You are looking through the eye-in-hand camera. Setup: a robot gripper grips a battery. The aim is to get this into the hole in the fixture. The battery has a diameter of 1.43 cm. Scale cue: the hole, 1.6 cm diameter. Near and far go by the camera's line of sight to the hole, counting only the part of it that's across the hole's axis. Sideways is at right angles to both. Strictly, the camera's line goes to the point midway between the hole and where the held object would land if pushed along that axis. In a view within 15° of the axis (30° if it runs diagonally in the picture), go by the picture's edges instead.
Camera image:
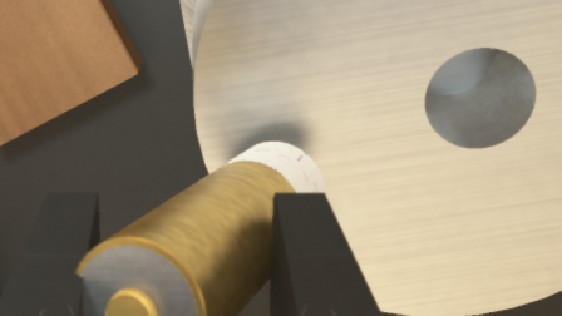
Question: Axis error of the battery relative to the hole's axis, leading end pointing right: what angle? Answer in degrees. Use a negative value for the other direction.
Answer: +13

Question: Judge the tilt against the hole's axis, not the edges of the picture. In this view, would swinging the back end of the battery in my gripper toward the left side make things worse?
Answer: Yes

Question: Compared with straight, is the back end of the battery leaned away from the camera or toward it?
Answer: Toward the camera

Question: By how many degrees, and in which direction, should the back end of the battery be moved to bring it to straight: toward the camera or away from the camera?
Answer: 24°, away from the camera
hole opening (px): (480, 99)
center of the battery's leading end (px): (277, 191)
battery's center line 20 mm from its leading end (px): (233, 228)
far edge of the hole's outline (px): (497, 144)
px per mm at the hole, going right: 7.1
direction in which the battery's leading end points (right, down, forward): [0.36, 0.00, 0.93]
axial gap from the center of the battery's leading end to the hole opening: 5 mm
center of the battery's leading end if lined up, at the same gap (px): (490, 113)
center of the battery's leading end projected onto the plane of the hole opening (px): (274, 174)
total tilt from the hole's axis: 27°
